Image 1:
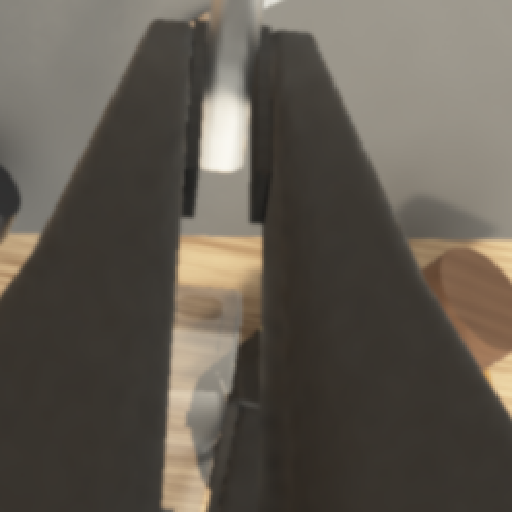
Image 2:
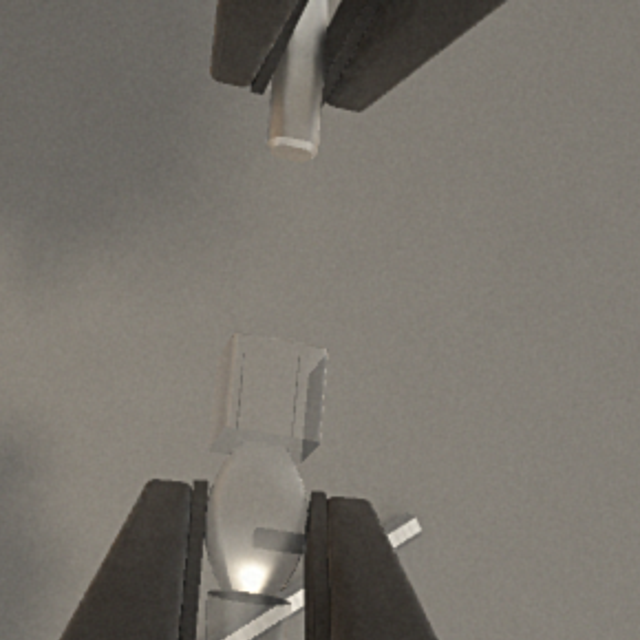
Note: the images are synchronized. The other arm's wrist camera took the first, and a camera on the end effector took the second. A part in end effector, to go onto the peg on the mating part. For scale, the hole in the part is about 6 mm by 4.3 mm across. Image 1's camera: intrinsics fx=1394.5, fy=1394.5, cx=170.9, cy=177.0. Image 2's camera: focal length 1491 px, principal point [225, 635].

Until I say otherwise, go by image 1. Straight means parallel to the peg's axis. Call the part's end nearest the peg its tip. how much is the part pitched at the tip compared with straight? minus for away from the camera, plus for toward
+1.8°

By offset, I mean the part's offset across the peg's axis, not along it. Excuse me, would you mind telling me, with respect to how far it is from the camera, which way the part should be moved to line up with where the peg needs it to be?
Nearer the camera

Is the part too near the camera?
No

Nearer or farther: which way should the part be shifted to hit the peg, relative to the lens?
Nearer
